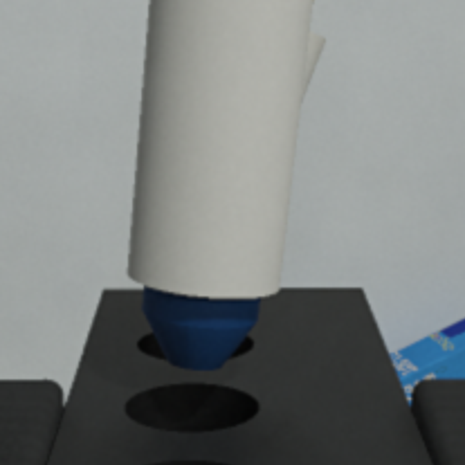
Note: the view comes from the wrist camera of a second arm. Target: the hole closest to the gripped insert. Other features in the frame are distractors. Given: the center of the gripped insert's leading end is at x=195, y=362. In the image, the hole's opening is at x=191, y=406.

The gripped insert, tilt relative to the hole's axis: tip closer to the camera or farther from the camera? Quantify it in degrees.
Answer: 3° closer

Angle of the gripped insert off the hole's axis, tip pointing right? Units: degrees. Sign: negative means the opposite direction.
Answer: -6

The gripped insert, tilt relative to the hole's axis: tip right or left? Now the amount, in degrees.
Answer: 6° left

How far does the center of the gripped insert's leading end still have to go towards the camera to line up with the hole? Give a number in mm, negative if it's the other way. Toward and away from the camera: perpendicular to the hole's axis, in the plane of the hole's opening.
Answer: 5

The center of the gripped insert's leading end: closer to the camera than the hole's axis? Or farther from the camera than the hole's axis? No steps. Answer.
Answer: Farther

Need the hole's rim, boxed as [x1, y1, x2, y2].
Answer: [124, 383, 259, 432]

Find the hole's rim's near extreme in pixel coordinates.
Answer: x=192, y=432

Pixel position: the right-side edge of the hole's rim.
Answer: x=259, y=405

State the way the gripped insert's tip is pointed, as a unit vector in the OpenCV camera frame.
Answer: [-0.09, 0.95, 0.28]

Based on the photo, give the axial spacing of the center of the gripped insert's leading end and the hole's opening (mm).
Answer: 3

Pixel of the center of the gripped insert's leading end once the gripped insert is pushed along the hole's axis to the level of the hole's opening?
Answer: x=195, y=389

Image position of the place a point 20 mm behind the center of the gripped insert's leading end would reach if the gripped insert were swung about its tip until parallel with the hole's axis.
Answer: x=193, y=169
